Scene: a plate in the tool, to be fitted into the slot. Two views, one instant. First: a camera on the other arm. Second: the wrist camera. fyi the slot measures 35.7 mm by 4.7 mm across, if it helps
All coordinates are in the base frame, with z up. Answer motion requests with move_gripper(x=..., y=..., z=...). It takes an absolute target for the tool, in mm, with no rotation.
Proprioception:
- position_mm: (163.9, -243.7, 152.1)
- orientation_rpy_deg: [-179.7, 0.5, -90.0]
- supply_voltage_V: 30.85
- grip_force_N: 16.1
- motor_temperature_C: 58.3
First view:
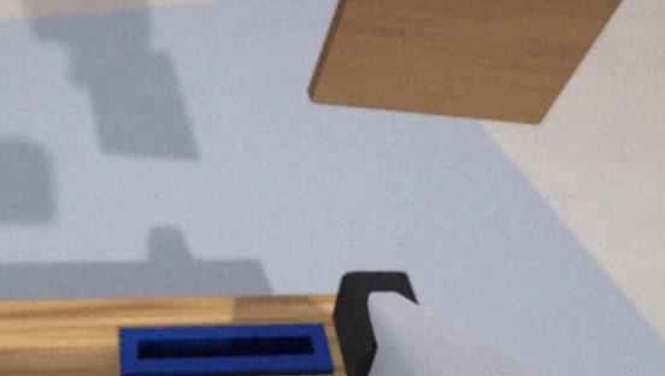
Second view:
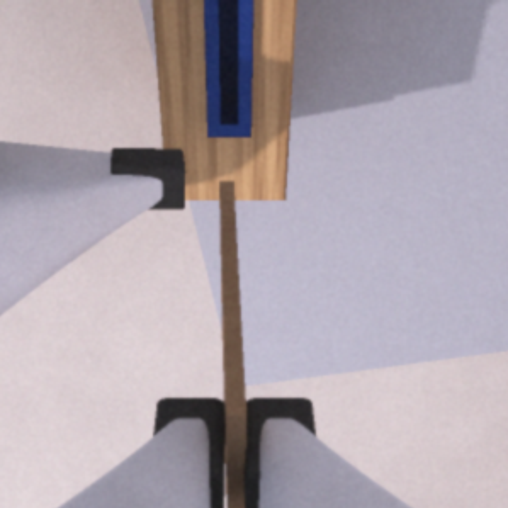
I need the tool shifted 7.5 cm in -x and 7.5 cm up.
move_gripper(x=88.9, y=-243.7, z=227.1)
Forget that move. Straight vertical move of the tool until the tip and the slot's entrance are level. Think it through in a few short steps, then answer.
Now at (163.9, -243.7, 152.1)
Move by (0.0, 0.0, -57.2)
x: 163.9 + 0.0 = 163.9
y: -243.7 + 0.0 = -243.7
z: 152.1 - 57.2 = 94.9
Final answer: move_gripper(x=163.9, y=-243.7, z=94.9)
